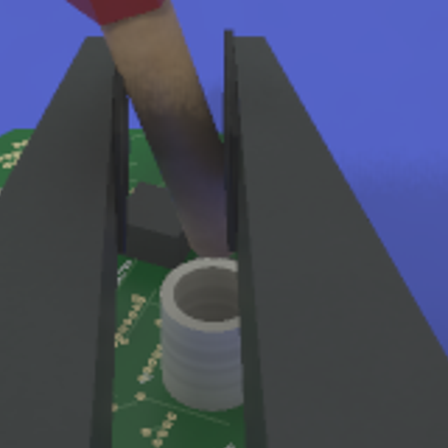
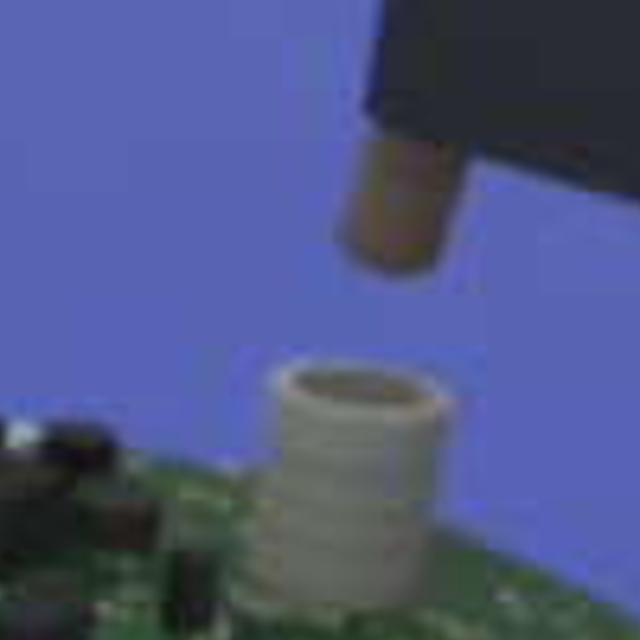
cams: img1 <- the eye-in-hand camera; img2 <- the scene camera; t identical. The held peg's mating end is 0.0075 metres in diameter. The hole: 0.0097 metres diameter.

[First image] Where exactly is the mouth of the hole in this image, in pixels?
[213, 293]
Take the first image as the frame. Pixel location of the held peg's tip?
[220, 234]
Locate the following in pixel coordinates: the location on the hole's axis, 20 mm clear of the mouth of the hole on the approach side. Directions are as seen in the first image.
[214, 165]
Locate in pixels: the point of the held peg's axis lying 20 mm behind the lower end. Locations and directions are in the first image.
[175, 118]
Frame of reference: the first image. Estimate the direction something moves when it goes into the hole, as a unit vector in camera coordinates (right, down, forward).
[-0.02, 0.78, 0.62]
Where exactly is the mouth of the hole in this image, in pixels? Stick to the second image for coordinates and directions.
[361, 388]
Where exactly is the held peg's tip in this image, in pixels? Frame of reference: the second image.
[384, 250]
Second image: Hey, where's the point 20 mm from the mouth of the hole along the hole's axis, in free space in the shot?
[407, 101]
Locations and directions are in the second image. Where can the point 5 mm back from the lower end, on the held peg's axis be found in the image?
[405, 187]
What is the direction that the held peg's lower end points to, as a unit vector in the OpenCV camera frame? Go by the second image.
[-0.20, 0.71, 0.68]
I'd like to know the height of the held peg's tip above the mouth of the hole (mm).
9.6
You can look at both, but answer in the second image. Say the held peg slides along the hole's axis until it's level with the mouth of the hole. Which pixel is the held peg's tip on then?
[362, 385]
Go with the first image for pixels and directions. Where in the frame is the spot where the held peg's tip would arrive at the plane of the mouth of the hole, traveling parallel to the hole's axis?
[219, 294]
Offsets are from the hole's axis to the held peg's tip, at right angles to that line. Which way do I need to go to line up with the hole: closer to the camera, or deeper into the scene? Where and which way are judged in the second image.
Closer to the camera.
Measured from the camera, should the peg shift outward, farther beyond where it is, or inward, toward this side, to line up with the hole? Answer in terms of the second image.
Inward
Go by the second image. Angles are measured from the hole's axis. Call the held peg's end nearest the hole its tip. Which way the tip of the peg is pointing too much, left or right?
It points too much to the left.
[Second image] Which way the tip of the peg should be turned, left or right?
It should be turned to the right.
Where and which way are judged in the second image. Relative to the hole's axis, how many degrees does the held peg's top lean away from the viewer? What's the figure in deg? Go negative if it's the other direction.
-15
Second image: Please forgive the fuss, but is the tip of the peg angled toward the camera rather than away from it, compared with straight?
No
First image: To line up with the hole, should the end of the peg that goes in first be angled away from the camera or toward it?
toward
